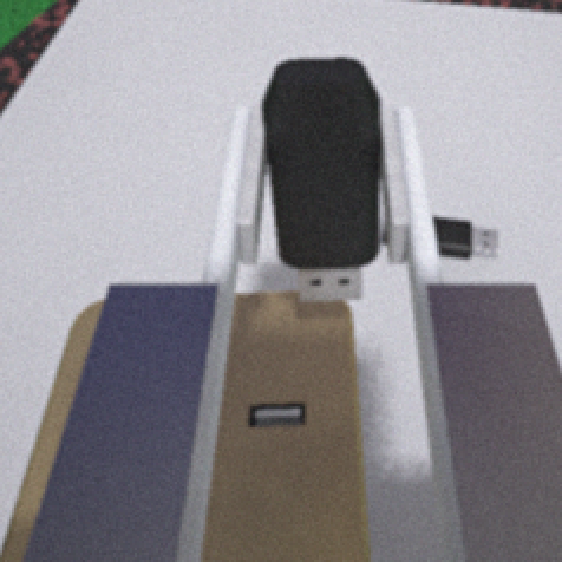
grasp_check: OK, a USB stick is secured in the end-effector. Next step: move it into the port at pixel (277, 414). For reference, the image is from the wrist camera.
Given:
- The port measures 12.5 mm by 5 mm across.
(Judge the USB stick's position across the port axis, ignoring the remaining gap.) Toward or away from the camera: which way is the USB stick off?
Away from the camera

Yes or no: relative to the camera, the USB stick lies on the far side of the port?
Yes

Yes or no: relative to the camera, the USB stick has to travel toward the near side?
Yes

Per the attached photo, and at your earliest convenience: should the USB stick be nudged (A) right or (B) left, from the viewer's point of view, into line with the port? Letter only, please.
B
